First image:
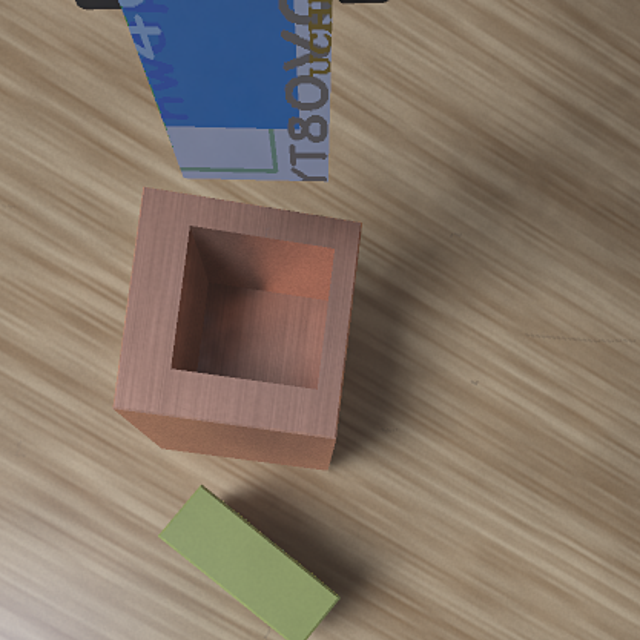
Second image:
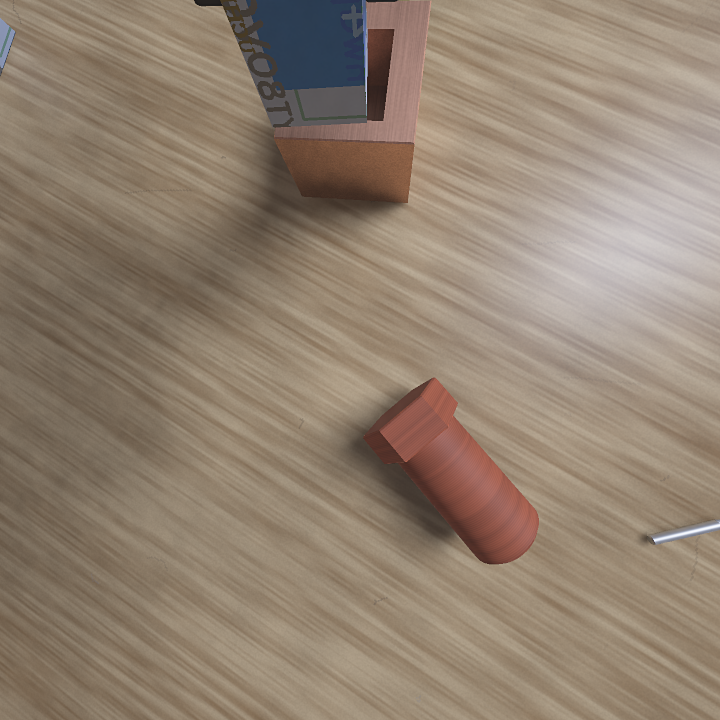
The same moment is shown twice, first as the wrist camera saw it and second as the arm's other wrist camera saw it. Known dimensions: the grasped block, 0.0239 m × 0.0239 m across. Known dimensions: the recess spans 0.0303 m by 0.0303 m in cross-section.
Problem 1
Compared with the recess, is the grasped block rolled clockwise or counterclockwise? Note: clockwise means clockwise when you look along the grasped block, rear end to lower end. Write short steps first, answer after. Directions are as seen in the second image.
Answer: Across its lower end, its midline runs from [276, 85] to [365, 80]
Matched to the recess, that would run from [277, 80] to [365, 85]
So it's rolled about 7° counterclockwise
Final answer: Counterclockwise

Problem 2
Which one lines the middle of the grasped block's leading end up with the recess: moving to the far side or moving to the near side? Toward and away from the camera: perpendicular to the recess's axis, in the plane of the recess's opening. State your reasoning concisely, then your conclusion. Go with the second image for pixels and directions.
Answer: The second image: lower end at [320, 83], recess at [342, 74]
The first image: lower end at [256, 109], recess at [253, 307]
Let g be the gap along the axis, d the offset away from the second image's camera, and s the offset to the right in the second image
s ≈ -6.5 mm
In the second image it looks -0.7 mm out along the axis: 0.73 g + 0.68 d + 0.02 s = -0.7
In the first image it looks 28.3 mm out along the axis: 0.51 g - 0.86 d + 0.01 s = 28.3
Solving: g = 19.3 mm, d = -21.5 mm
Final answer: Far side
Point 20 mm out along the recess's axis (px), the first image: [240, 237]
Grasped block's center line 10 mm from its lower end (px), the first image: [247, 42]
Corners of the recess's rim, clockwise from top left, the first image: [189, 225], [334, 248], [317, 389], [170, 368]
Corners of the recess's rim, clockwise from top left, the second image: [302, 28], [394, 28], [383, 121], [291, 118]
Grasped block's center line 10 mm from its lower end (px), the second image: [311, 36]
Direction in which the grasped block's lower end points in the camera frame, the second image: [0.06, 0.08, 1.00]
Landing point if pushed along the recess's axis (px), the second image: [334, 142]
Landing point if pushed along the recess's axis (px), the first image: [266, 202]

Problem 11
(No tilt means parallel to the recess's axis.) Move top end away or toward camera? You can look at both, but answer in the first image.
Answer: away

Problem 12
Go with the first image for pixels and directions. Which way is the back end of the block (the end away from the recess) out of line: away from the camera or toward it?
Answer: Toward it
